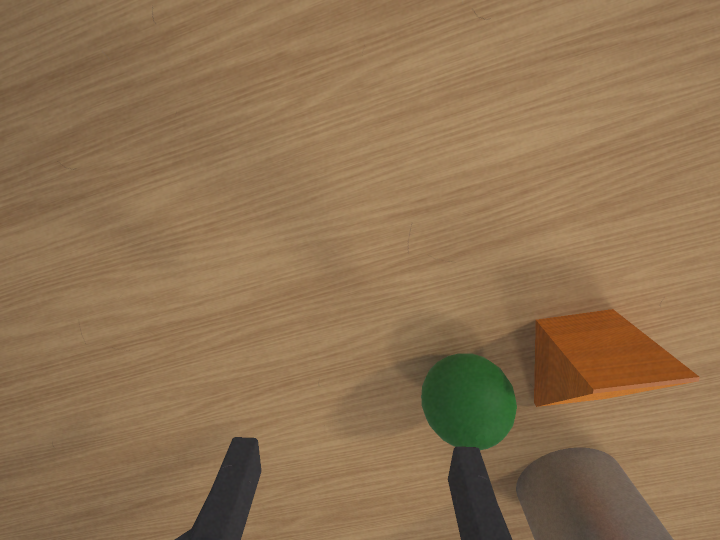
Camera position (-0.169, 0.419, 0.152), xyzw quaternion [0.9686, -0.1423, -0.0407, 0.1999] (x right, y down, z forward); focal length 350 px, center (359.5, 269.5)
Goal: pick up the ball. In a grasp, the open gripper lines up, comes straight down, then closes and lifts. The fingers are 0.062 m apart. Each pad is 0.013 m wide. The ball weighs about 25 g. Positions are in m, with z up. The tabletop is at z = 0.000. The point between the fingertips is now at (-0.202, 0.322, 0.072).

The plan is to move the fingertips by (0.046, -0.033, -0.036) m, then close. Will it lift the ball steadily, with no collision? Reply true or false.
false

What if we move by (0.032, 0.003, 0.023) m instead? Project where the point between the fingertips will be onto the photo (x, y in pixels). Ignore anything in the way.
(470, 511)

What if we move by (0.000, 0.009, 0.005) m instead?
(345, 454)

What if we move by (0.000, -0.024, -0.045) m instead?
(373, 408)

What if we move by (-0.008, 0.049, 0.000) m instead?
(273, 345)

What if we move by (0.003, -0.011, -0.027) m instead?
(372, 416)

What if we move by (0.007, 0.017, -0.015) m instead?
(360, 383)

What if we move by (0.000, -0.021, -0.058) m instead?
(371, 384)

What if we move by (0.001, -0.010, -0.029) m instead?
(365, 412)
